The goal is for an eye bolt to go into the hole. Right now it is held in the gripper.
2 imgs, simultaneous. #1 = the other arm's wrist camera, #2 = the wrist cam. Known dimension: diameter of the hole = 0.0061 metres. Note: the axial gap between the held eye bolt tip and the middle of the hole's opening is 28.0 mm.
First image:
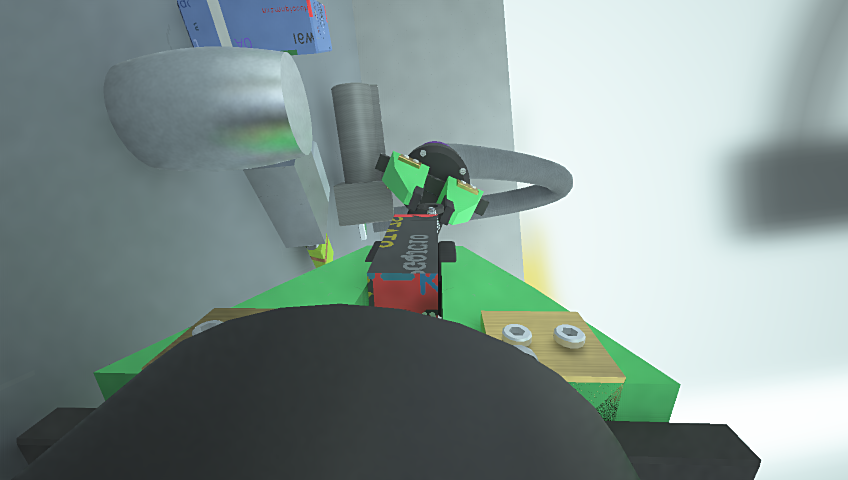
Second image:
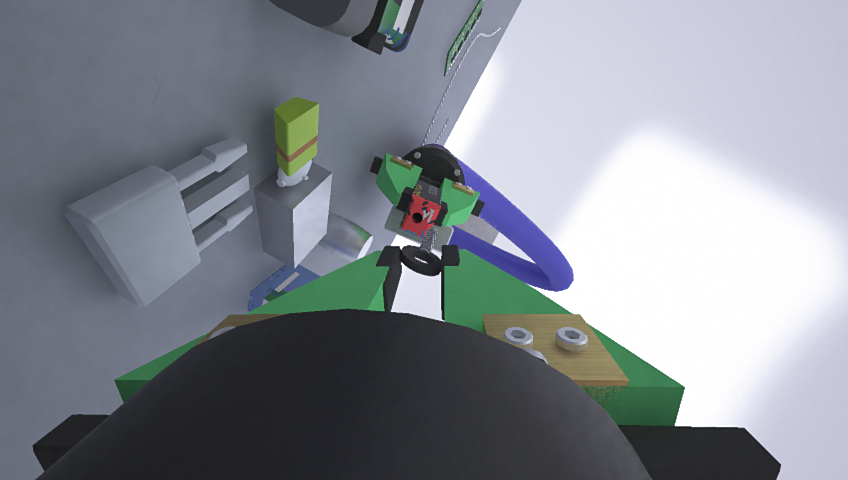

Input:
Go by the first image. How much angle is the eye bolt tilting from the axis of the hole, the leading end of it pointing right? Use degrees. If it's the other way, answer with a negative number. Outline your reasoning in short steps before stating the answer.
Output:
Leading end at (434, 226)
30 mm back along its center line: (430, 210)
If it were straight, that would be at (435, 211)
The difference has a component of 4.3 px left
At about 1.76 px/mm, that's 4.3 / 1.76 = 2.4 mm
Its back end leans asin(2.4 / 30) = 5° that way, so its leading end points right
=> 5

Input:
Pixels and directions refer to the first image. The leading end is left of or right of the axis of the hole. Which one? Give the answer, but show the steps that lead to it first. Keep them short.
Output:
Leading end at (434, 226), hole at (414, 237)
Gap along the axis ≈ 28.0 mm
Pushed straight in, it lands at (433, 247)
Its miss has a component of 20.5 px right
Scale that way ≈ 2.48 px/mm
Offset = 20.5 / 2.48 = 8.3 mm
=> Right

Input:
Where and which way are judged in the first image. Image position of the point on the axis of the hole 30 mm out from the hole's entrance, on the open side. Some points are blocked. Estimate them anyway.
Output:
(418, 217)

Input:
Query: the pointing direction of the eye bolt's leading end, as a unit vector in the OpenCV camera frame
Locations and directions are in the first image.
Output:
[0.04, 0.34, -0.94]

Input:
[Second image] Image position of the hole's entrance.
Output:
(417, 218)

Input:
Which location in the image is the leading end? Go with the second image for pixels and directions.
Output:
(432, 232)

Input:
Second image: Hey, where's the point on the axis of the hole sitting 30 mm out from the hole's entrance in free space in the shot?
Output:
(412, 235)

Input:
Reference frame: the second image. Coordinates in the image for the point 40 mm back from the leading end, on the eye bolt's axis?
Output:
(418, 266)

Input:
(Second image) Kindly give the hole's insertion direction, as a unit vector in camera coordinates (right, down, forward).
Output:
[0.05, -0.32, 0.94]

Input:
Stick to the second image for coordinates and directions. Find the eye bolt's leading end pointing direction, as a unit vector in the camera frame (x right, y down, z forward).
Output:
[0.13, -0.30, 0.94]

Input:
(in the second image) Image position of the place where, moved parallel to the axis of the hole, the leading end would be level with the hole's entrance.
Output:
(433, 216)

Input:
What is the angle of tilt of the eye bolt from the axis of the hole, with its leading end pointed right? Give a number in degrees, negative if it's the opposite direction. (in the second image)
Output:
5

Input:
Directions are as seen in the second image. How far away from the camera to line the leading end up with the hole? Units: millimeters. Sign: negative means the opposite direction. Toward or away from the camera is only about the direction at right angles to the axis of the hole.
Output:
2.5

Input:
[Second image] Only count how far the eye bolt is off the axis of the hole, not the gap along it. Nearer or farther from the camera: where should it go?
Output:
farther
